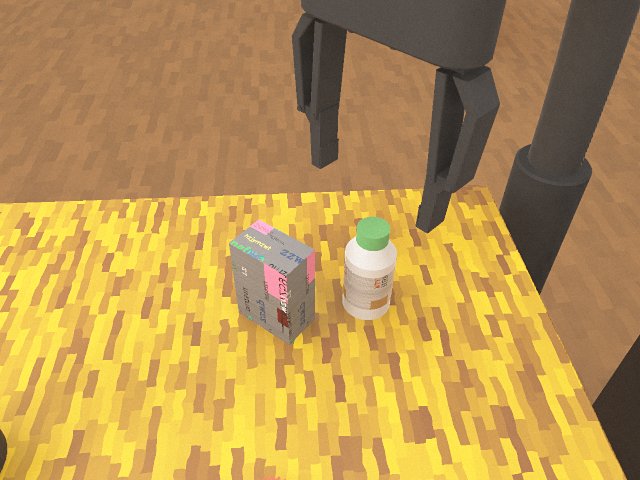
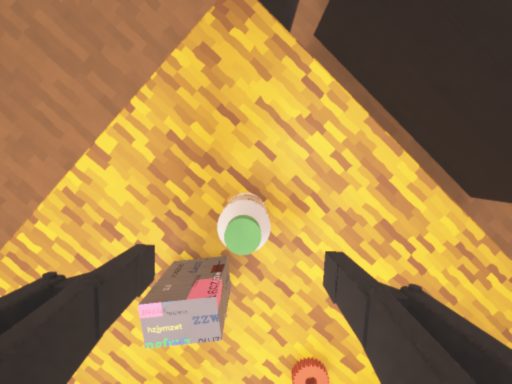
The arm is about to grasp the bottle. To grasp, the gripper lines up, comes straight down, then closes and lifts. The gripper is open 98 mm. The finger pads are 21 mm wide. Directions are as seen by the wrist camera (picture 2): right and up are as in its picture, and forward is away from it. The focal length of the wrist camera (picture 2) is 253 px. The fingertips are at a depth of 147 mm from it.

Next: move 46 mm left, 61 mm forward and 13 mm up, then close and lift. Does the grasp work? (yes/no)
no

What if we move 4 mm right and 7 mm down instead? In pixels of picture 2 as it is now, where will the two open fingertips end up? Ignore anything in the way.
(161, 274) and (330, 280)

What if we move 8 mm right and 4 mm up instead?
(168, 254) and (336, 260)

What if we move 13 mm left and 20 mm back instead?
(112, 273) and (307, 279)

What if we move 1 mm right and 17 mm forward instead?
(166, 254) and (317, 260)

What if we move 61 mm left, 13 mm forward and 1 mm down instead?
(66, 257) and (222, 262)

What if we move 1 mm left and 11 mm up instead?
(153, 243) and (322, 249)

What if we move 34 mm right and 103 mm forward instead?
(230, 233) and (329, 236)

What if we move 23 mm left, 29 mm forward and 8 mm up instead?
(137, 239) and (279, 244)
